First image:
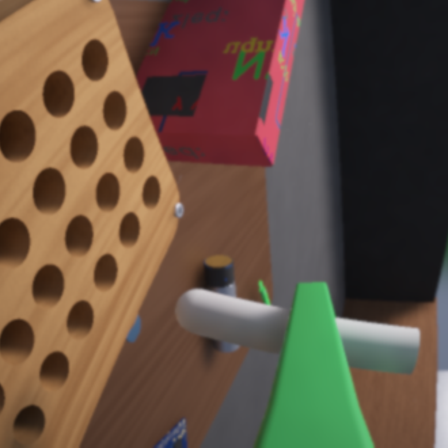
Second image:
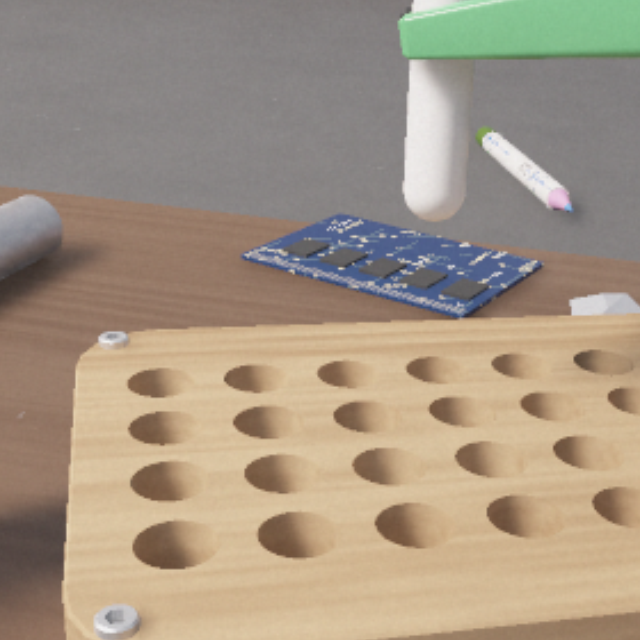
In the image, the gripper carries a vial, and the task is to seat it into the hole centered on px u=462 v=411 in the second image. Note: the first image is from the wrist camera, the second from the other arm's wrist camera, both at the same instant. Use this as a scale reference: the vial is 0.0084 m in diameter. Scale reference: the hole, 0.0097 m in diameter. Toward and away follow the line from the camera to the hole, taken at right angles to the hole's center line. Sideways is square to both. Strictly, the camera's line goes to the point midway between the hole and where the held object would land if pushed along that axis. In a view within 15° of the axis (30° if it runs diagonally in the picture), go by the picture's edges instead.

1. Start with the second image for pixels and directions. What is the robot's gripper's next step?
Tilt the vial's tail end 7.4° toward the viewer, pivoting on its tip. Shift the vial 6 mm to the right and 2 mm toward the viewer. Then slide it straight in.
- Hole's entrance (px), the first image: (48, 286)
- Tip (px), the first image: (177, 305)
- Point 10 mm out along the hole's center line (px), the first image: (83, 298)
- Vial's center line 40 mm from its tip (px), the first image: (396, 349)
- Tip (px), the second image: (432, 220)
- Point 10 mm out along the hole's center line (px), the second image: (468, 347)
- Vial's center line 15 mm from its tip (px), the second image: (439, 107)
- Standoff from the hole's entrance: 27 mm
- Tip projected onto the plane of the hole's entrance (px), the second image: (418, 399)
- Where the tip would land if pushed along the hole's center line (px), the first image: (70, 278)
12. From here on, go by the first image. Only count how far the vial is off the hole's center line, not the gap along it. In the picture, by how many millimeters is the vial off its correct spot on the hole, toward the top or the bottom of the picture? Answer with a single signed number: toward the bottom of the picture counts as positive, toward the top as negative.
-3 mm
